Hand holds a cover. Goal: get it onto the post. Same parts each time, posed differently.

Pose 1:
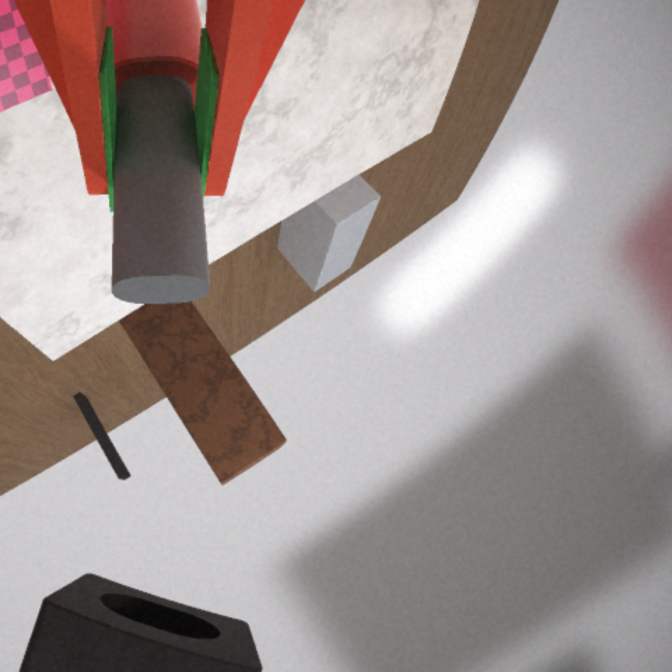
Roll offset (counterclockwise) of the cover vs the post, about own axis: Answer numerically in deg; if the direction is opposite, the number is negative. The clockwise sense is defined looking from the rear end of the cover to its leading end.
+3

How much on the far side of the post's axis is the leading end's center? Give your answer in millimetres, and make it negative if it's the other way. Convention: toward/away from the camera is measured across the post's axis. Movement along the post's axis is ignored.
-5

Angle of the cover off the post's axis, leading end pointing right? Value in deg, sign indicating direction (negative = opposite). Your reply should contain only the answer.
+18
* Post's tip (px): [160, 290]
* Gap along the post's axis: 43 mm

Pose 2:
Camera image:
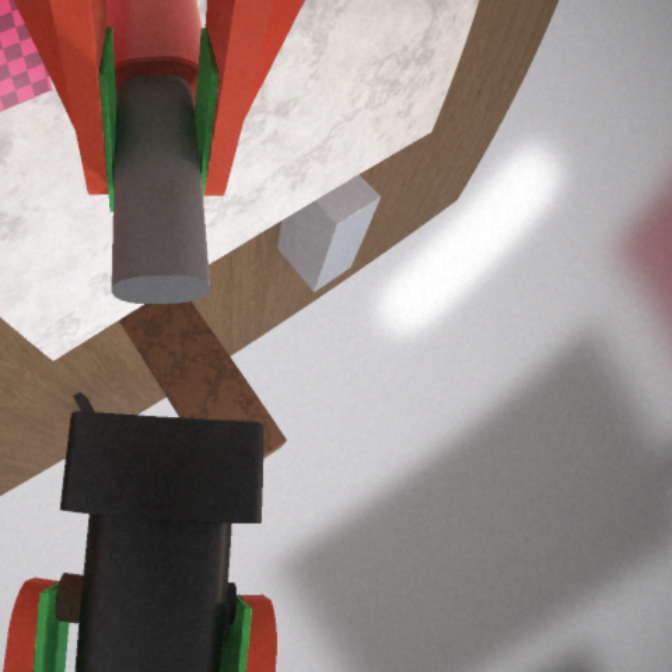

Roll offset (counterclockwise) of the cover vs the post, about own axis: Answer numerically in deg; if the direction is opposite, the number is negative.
-2

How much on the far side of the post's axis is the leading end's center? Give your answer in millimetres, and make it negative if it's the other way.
+4

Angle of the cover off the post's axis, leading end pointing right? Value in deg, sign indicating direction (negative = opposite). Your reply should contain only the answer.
+4

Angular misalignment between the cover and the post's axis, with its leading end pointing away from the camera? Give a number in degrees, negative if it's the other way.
+5
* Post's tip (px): [160, 290]
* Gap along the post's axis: 20 mm

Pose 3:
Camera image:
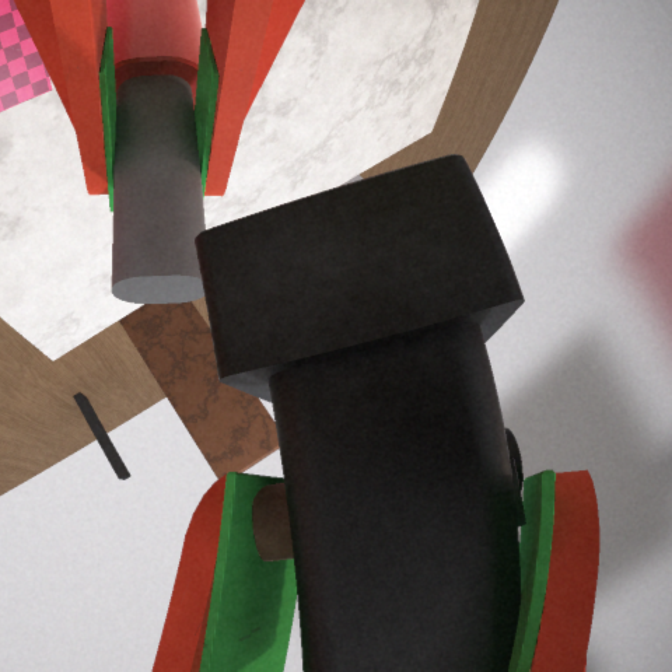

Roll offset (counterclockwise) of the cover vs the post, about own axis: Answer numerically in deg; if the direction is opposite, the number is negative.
+24

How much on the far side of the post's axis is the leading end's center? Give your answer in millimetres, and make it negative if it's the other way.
-20

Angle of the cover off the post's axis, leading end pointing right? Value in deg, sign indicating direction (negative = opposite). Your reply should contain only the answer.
-6
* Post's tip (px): [160, 290]
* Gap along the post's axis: 5 mm

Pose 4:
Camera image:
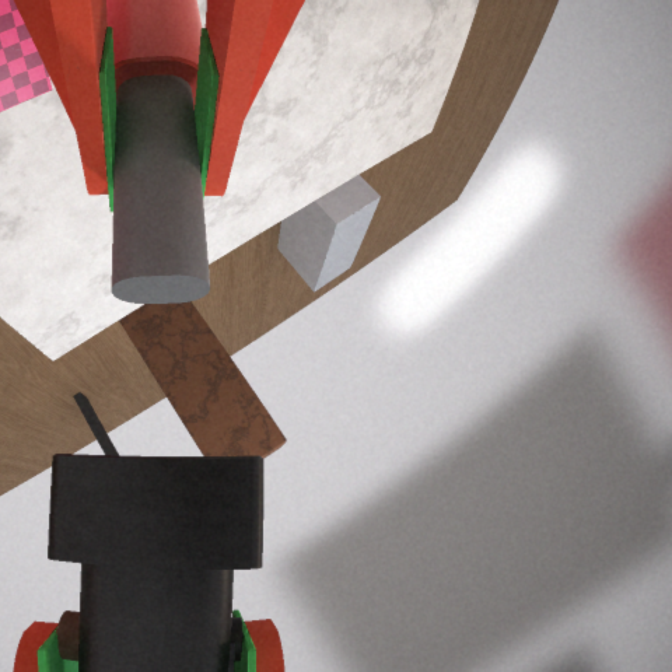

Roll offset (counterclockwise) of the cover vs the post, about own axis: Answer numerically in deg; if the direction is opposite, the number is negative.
+4

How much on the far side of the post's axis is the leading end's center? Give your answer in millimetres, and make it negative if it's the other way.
0

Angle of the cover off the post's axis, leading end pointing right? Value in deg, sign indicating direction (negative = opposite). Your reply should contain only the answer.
+2

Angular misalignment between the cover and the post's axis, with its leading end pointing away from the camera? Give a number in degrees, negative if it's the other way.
+1
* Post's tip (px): [160, 290]
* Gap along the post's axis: 24 mm

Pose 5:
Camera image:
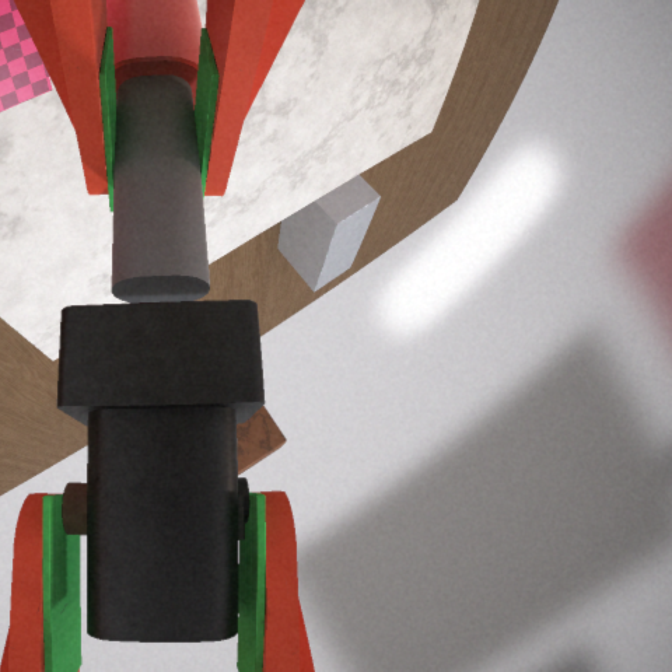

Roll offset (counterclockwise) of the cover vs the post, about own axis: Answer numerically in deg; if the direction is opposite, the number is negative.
0

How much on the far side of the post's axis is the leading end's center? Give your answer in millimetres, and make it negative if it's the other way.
0

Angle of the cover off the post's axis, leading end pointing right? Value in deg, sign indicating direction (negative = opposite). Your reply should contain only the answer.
0

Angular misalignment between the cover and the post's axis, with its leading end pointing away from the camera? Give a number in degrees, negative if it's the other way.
0
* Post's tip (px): [160, 290]
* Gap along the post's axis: 6 mm
